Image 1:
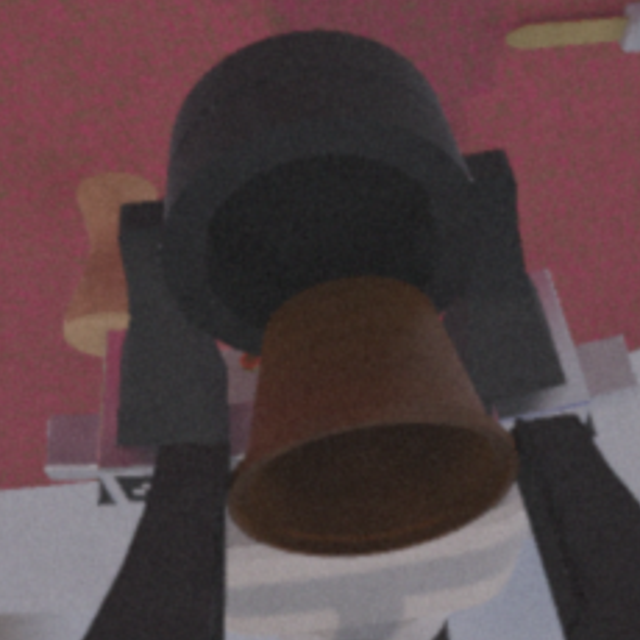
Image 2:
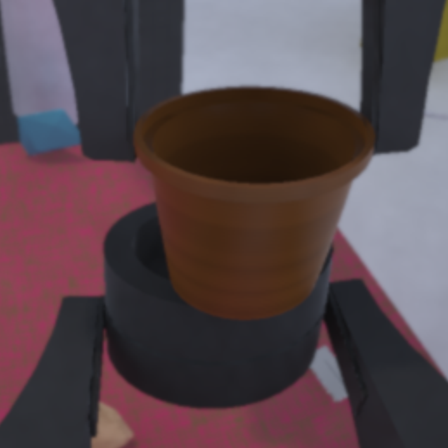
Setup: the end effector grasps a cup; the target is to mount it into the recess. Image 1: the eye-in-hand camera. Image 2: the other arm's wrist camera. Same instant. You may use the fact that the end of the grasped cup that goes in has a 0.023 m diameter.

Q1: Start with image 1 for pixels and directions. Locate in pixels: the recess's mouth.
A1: (324, 253)
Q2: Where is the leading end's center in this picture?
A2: (351, 334)
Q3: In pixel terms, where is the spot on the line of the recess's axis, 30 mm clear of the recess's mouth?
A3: (350, 437)
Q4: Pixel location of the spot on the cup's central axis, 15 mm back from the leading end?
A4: (364, 425)
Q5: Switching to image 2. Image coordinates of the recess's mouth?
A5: (218, 240)
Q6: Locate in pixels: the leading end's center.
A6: (243, 271)
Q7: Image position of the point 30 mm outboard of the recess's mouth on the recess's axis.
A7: (223, 80)
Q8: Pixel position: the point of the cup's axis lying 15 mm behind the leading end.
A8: (250, 191)
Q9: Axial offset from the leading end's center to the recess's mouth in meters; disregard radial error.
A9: 0.002 m
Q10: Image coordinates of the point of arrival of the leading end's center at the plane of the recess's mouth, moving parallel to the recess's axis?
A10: (242, 280)
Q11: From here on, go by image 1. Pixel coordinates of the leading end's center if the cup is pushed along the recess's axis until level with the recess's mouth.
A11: (349, 324)
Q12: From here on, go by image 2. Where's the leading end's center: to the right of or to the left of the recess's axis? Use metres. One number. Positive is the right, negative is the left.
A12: 0.004
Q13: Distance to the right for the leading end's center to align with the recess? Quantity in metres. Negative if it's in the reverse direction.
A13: -0.004
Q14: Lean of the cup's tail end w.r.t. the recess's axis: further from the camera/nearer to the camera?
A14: nearer
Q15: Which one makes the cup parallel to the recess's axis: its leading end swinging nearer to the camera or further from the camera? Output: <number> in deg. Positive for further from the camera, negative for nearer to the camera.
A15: -5
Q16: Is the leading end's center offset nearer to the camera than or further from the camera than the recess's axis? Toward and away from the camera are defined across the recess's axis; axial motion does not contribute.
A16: nearer
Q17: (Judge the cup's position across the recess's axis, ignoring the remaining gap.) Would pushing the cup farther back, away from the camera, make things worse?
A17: No
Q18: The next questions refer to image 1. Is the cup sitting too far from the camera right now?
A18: Yes
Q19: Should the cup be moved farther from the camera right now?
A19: No
